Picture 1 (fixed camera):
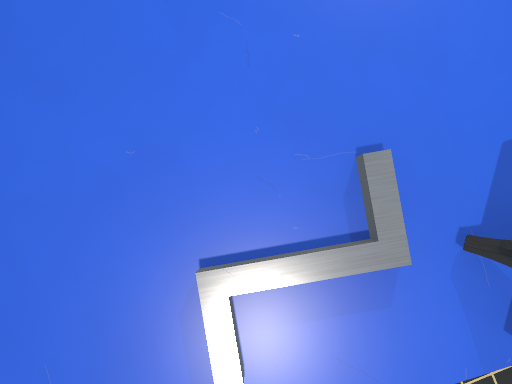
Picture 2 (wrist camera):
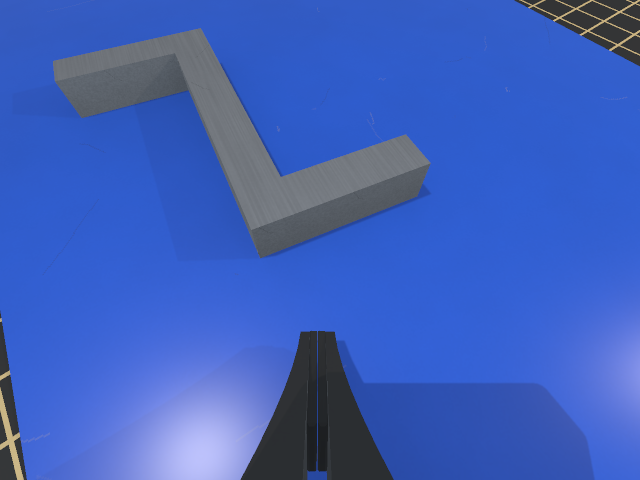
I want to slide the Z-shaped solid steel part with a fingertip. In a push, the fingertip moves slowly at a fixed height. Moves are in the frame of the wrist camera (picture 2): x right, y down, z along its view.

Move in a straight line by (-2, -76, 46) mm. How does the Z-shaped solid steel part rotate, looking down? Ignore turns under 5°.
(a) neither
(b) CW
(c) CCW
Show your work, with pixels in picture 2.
The push goes from (317, 350) to (314, 126).
In picture 2, it goes mostly up.
The center of mass is at (225, 125). Projected to the push's height, it's at (227, 132).
The push's line passes right of the center of mass.
Pushing up, right of the center of mass, turns it counterclockwise.
Answer: c
